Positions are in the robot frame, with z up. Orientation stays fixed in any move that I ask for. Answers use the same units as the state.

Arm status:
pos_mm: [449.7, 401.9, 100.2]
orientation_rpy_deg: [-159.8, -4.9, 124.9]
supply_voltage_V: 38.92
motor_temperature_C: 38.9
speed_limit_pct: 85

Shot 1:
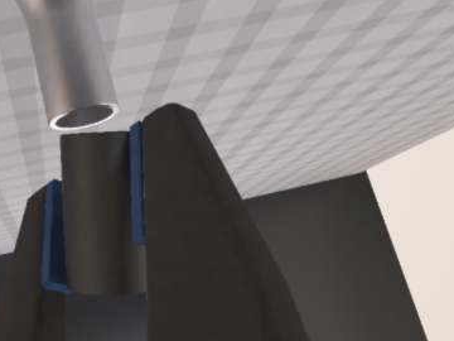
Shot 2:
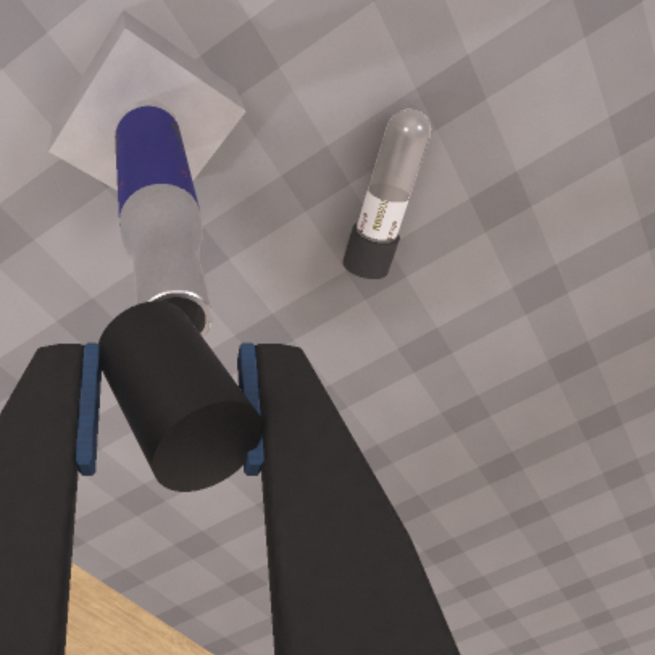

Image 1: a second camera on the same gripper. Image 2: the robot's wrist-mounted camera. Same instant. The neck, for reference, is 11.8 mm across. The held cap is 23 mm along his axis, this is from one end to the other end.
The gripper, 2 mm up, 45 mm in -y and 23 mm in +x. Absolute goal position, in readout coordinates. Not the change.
[472.7, 356.9, 102.2]

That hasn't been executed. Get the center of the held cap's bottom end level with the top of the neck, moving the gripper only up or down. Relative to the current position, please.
[0.0, 0.0, -4.3]
